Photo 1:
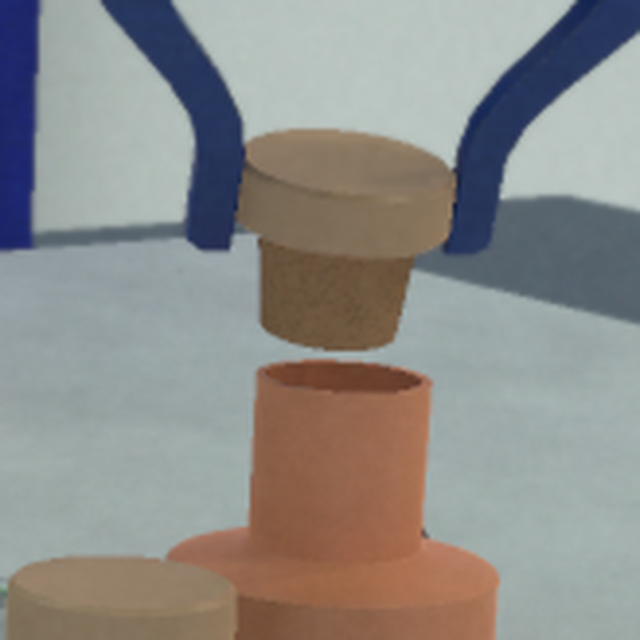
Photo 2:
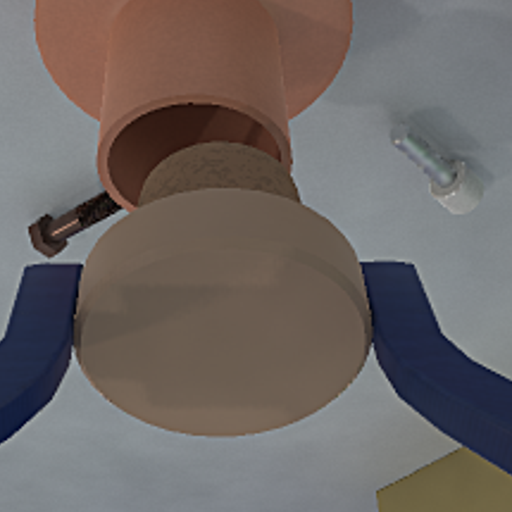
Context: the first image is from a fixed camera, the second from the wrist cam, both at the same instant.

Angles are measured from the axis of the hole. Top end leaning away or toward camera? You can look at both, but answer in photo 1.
toward
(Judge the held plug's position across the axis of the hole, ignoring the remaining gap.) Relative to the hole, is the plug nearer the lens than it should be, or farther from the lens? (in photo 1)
Nearer
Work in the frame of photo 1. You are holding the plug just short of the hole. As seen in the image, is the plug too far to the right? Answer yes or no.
No
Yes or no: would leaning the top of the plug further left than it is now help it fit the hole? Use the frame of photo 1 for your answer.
yes
